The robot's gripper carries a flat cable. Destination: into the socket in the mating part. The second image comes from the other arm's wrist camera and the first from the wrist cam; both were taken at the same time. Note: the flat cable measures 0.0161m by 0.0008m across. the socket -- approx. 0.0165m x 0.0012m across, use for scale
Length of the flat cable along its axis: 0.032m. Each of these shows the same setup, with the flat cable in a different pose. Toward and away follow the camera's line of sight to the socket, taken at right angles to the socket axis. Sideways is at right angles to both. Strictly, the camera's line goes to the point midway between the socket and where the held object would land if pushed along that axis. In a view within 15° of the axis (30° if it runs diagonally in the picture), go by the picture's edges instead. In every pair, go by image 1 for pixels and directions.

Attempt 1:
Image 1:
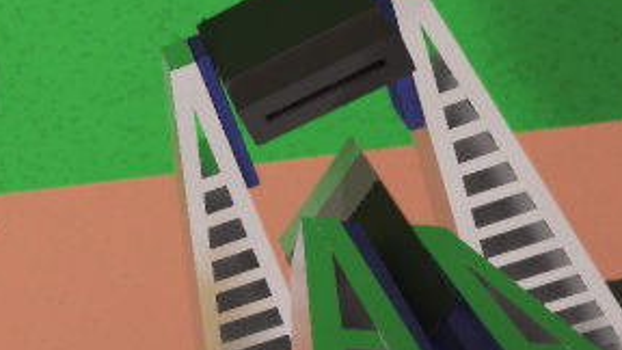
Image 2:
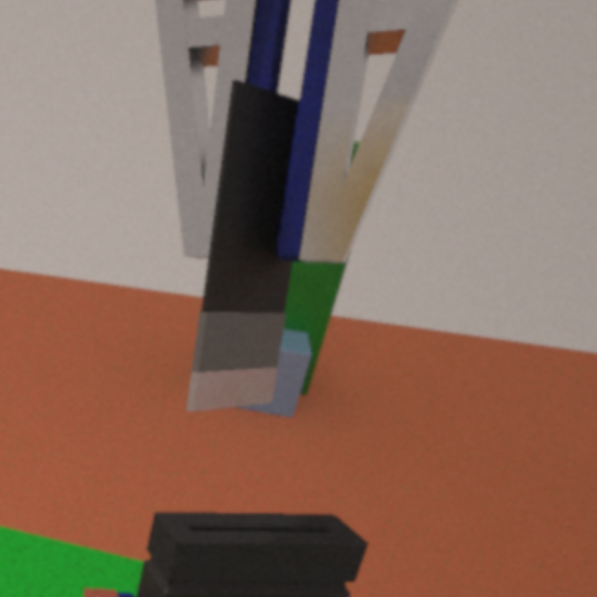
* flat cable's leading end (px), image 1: (315, 191)
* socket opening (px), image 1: (325, 91)

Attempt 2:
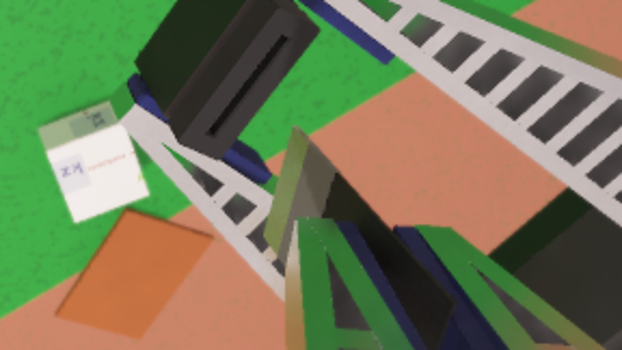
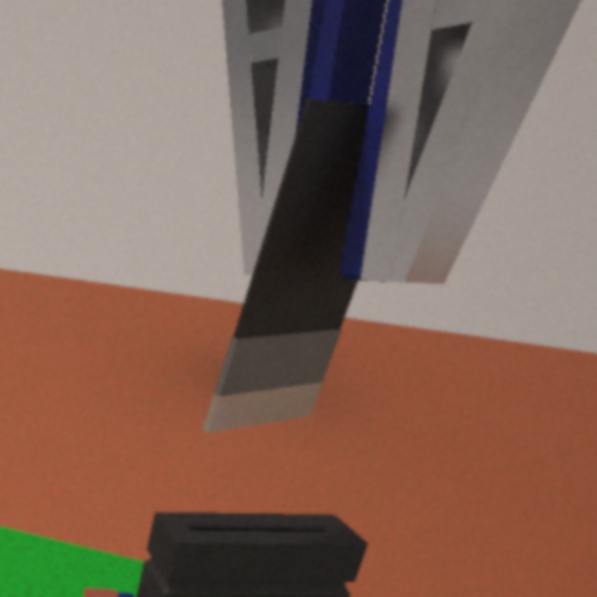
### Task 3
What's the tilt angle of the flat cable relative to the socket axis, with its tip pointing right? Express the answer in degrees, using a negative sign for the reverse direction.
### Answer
-3
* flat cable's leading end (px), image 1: (280, 182)
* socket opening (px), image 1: (247, 87)

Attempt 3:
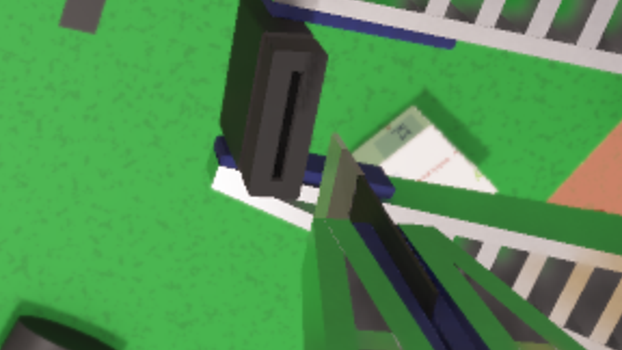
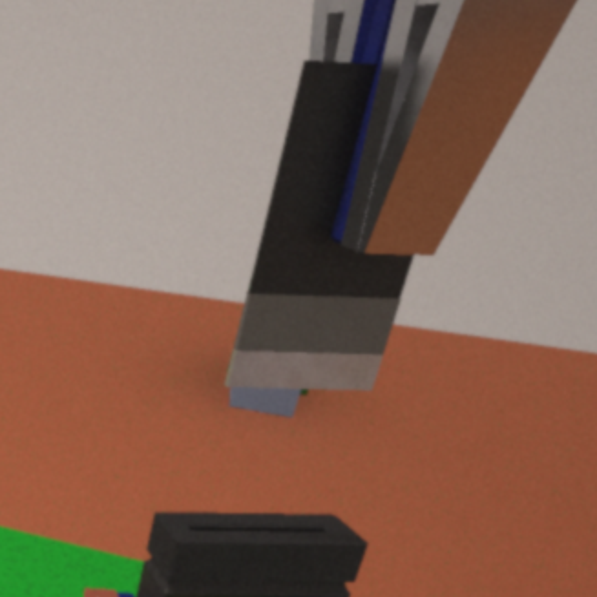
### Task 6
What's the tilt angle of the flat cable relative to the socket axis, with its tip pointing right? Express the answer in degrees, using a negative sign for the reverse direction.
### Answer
0
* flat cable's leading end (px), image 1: (322, 191)
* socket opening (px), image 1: (286, 127)

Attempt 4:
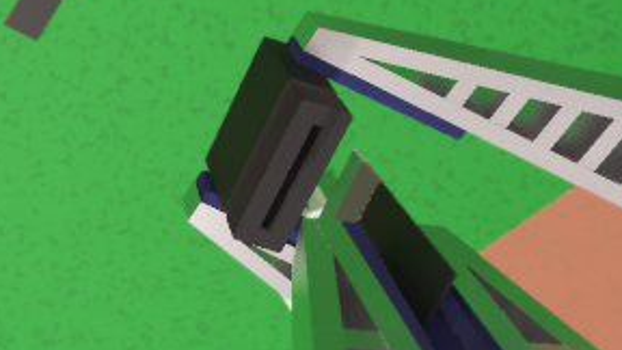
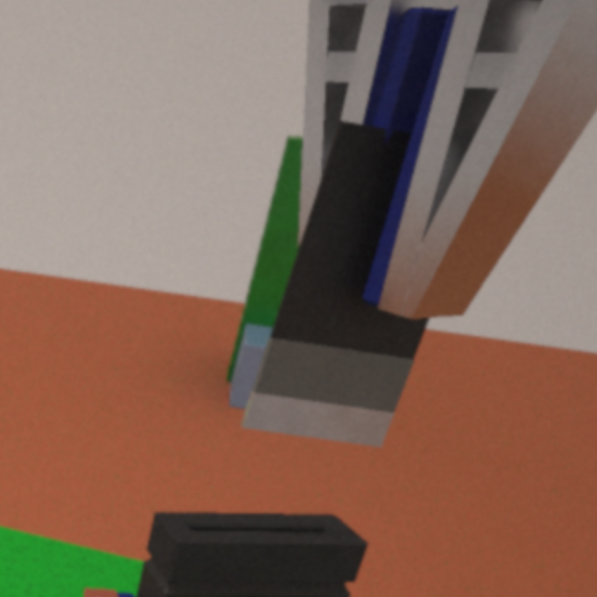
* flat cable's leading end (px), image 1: (326, 207)
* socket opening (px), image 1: (291, 179)
